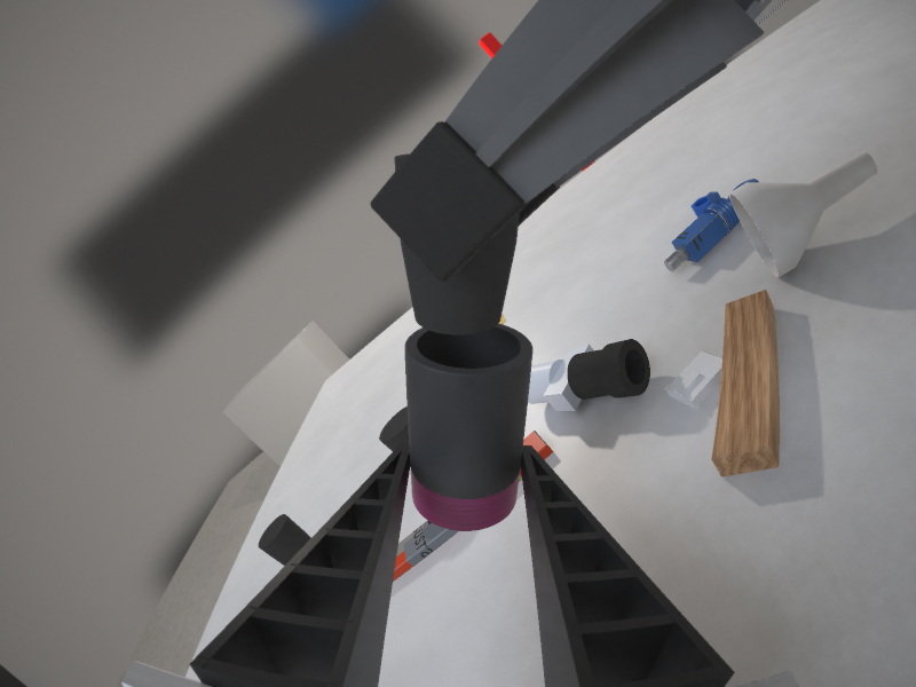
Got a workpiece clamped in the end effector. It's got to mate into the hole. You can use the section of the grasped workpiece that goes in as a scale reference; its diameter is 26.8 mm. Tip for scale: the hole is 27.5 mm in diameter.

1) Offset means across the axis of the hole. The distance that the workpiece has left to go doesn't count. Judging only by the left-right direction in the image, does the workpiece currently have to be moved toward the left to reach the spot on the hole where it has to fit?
No
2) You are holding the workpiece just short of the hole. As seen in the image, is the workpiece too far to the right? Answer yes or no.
No
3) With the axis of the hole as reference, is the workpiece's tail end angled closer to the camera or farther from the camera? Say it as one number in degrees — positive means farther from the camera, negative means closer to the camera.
-1
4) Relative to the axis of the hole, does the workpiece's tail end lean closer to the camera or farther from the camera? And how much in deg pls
Closer, 1°
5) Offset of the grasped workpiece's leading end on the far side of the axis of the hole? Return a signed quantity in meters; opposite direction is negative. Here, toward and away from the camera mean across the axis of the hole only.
-0.0048
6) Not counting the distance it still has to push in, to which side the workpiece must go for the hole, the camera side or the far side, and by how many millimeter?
To the far side, 4.8 mm.
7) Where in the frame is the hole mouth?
x=468, y=343
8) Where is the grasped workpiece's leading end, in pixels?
x=457, y=316
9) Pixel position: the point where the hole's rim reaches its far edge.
x=468, y=323
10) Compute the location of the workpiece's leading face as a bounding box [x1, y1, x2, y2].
[415, 300, 500, 334]
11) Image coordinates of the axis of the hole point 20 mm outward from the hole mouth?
x=470, y=270
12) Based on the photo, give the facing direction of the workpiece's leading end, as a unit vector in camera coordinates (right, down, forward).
[-0.01, 0.89, 0.45]
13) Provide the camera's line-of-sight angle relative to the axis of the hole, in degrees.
65°
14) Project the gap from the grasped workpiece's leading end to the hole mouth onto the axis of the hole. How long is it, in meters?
0.0097 m
